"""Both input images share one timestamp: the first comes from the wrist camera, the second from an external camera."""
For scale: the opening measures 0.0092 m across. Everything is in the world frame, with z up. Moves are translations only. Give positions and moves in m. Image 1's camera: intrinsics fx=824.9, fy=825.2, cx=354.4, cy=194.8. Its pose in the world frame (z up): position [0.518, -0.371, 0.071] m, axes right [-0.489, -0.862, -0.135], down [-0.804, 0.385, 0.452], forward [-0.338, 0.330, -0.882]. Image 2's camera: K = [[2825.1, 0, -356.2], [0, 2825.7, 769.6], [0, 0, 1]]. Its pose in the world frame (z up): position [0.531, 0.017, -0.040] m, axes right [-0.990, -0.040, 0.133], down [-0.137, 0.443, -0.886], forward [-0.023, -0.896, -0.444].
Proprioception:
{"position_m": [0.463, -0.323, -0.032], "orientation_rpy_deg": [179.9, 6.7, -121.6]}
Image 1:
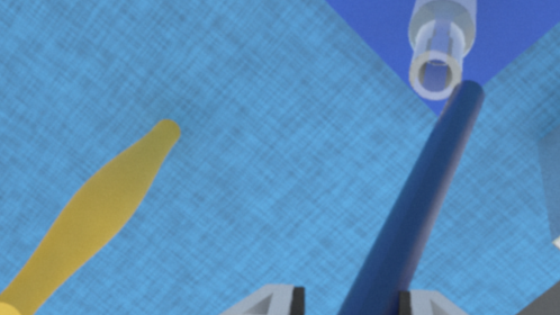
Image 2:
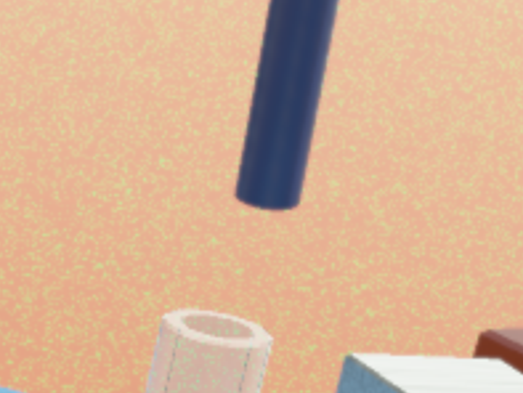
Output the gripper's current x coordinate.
0.463 m
